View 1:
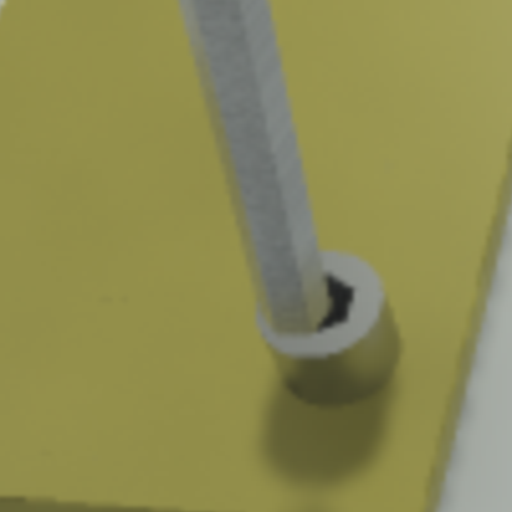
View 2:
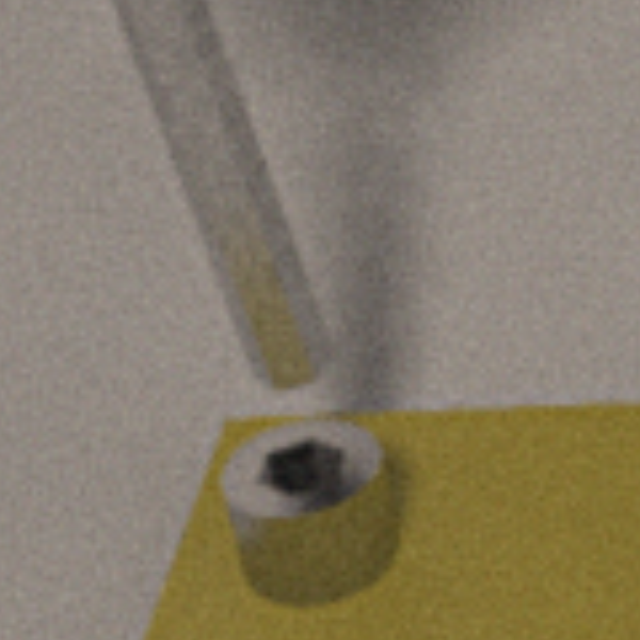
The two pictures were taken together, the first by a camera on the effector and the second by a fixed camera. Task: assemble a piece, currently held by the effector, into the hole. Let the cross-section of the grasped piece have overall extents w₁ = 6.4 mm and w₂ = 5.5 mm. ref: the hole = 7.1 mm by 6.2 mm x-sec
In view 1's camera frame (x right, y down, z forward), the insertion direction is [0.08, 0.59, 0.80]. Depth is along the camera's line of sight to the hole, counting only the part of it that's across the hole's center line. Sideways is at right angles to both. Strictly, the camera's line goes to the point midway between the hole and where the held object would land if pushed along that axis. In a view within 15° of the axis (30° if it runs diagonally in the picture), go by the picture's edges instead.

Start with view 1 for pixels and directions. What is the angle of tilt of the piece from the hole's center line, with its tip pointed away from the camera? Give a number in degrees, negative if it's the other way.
6.3
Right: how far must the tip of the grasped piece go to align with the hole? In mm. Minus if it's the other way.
2.2
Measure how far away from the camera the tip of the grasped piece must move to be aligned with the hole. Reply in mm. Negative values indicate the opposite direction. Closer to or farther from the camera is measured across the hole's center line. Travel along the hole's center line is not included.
4.1
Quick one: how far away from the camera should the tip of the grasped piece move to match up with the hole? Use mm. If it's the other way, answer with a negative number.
4.1
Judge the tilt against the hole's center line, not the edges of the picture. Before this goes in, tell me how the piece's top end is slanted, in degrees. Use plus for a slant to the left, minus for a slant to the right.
-5.3°
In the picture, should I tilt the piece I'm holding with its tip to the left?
No
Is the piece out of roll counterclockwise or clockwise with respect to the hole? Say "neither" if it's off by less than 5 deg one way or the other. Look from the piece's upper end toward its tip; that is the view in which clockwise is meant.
Clockwise
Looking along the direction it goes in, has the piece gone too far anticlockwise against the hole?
No
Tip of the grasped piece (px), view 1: [295, 311]
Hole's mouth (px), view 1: [319, 303]
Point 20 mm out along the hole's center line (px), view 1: [265, 171]
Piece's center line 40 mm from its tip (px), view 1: [231, 34]
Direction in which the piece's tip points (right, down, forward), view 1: [-0.05, 0.54, 0.84]
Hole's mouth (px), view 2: [301, 466]
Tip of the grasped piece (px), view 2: [297, 371]
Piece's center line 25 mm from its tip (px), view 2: [192, 89]
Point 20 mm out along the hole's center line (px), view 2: [251, 249]
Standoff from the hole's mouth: 5.5 mm
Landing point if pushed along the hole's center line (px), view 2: [310, 429]
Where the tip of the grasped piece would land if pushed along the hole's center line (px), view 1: [310, 345]
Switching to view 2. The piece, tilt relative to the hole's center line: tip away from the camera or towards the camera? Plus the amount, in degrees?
Towards, 5.0 deg
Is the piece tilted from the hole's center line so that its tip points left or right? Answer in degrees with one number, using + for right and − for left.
6.5
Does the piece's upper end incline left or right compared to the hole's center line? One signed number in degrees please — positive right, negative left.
-6.5
